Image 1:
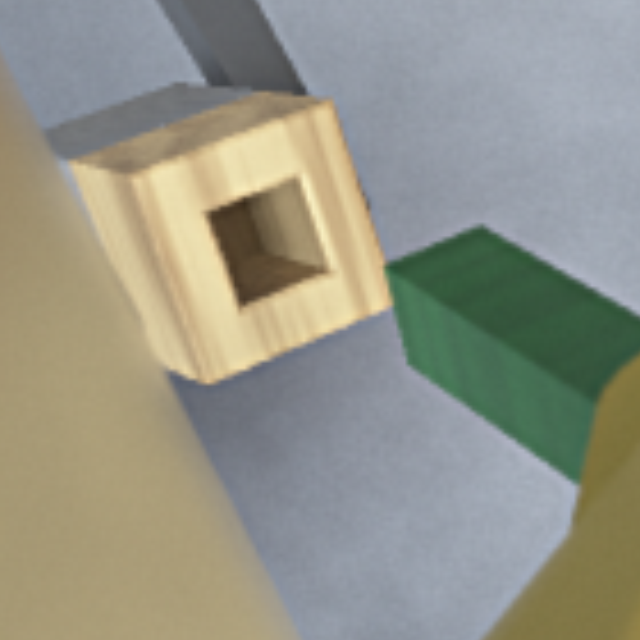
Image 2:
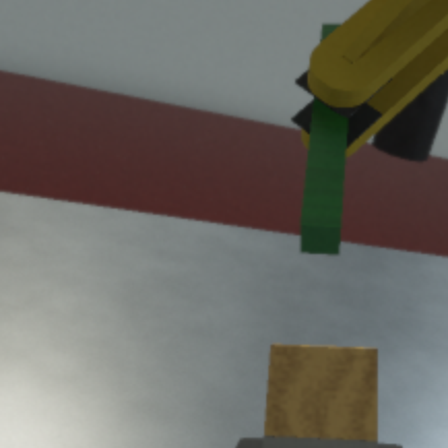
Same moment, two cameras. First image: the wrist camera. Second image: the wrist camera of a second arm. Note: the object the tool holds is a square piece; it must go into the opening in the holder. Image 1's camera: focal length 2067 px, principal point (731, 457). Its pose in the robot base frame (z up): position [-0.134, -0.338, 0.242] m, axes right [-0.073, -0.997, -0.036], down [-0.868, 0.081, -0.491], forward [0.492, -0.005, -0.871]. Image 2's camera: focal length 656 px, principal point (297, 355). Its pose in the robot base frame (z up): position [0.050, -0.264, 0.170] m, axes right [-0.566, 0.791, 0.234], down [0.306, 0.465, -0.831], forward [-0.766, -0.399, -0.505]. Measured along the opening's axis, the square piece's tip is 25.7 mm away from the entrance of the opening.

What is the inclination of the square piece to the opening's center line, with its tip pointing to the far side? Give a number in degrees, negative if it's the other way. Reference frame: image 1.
-5
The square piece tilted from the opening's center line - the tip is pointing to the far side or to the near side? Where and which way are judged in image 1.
Near side
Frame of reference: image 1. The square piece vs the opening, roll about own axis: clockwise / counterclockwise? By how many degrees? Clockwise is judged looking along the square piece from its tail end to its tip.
0 deg
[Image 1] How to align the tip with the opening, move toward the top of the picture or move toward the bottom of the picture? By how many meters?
0.000 m
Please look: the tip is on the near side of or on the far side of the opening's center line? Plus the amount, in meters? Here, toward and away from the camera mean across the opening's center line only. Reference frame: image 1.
0.002 m to the far side
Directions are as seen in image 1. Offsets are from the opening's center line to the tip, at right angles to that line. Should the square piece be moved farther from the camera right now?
No
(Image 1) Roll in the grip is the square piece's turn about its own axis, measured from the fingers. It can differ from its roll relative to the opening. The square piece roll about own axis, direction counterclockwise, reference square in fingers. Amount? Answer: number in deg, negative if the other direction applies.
-6
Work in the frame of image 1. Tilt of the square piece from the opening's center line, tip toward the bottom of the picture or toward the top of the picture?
Up
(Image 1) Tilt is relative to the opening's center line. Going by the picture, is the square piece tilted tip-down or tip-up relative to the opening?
tip-up
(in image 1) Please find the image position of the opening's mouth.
(272, 242)
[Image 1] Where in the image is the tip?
(444, 294)
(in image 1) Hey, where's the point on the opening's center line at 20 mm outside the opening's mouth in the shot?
(380, 270)
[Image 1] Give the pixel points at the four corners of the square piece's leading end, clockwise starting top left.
(382, 265), (480, 224), (503, 322), (407, 364)
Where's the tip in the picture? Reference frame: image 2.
(320, 240)
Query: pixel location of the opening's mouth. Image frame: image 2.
(323, 364)
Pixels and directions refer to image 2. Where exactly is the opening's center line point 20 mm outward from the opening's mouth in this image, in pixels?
(327, 262)
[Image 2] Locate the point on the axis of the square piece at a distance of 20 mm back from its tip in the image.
(326, 167)
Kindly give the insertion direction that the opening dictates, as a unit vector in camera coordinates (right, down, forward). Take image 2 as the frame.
[-0.05, 0.93, -0.37]
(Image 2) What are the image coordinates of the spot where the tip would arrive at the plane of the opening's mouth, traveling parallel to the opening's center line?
(314, 367)
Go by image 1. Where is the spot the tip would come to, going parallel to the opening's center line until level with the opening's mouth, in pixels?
(297, 255)
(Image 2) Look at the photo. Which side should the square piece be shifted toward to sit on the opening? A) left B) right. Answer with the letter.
B
